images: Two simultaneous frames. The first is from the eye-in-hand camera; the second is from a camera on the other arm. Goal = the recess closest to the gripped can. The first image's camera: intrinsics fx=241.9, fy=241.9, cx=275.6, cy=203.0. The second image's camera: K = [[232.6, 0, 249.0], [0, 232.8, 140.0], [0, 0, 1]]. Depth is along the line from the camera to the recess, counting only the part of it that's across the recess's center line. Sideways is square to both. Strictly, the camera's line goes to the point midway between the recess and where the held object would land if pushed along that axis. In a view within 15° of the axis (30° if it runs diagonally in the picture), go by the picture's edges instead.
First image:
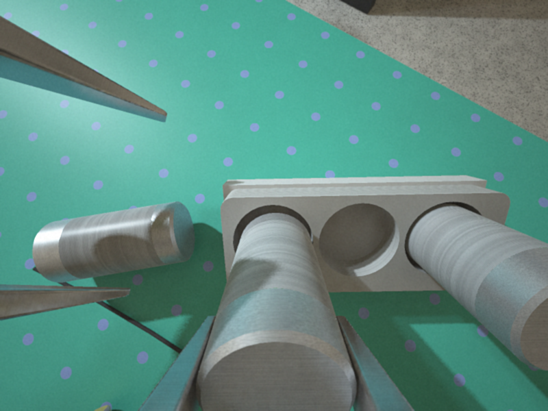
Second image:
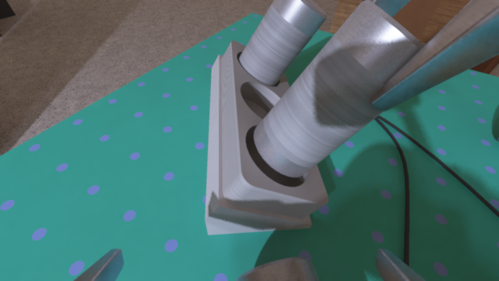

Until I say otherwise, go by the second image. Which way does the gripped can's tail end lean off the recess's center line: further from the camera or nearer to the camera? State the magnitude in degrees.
Further, 0.2°
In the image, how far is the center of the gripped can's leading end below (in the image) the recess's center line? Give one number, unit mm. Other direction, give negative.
-0.6
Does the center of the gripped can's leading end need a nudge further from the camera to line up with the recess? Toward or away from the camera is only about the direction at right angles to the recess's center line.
No
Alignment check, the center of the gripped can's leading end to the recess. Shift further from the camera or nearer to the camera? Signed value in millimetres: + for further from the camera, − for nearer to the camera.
-1.8
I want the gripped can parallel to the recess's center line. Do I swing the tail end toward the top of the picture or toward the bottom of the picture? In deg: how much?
0.0°
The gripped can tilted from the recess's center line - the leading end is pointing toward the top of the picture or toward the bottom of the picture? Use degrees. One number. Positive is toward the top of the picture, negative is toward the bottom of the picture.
0.0
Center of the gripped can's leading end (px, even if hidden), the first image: [275, 245]
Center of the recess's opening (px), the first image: [273, 243]
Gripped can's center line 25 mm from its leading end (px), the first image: [275, 265]
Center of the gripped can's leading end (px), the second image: [279, 150]
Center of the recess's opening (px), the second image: [277, 153]
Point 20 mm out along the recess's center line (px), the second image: [295, 136]
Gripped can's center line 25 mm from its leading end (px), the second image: [302, 128]
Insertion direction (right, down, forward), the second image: [-0.52, 0.61, 0.59]
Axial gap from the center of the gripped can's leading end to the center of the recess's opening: 1.7 mm
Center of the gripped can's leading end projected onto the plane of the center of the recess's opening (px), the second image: [278, 151]
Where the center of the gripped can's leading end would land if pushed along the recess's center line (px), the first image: [275, 244]
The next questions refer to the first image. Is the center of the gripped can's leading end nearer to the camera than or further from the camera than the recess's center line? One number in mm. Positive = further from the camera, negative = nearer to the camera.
0.7
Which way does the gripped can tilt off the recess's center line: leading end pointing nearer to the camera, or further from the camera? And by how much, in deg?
Nearer, 0.2°
